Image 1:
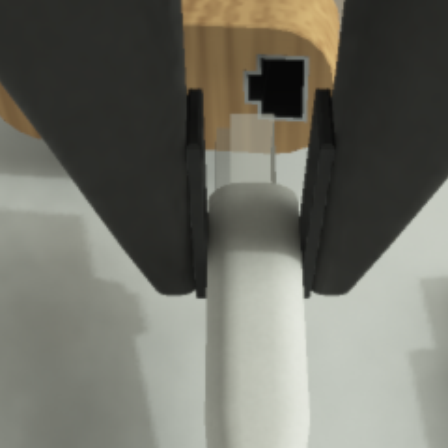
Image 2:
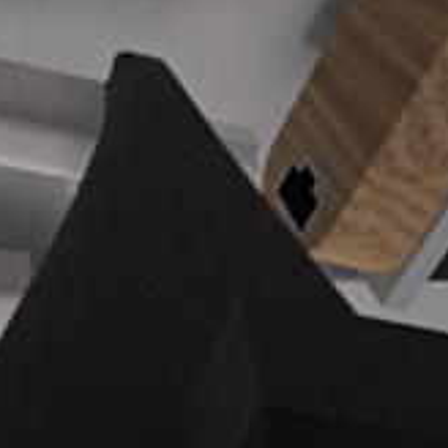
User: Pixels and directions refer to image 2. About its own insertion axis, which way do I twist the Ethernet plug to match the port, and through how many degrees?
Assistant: Counterclockwise, through 3 degrees.
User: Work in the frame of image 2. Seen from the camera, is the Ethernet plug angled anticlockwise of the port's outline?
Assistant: No
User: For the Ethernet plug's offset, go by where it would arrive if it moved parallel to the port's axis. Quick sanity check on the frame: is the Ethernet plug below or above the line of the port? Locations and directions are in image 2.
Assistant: Above
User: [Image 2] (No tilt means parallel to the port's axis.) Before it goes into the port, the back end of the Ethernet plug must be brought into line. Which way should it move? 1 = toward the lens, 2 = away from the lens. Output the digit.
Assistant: 1
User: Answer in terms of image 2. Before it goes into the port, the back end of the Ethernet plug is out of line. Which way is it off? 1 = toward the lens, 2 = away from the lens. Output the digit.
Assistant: 2
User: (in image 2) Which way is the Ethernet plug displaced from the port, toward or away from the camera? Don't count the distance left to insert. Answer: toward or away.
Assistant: toward
